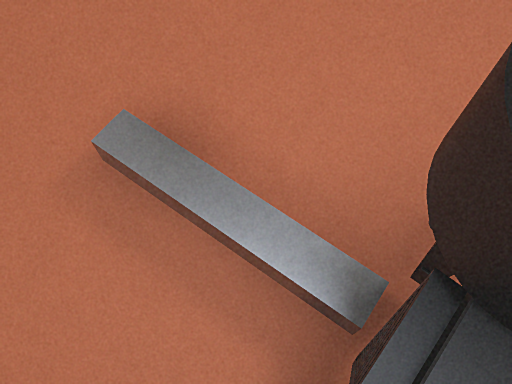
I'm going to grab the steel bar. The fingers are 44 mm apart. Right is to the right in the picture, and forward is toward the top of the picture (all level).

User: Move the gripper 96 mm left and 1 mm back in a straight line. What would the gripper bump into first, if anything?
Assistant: The steel bar
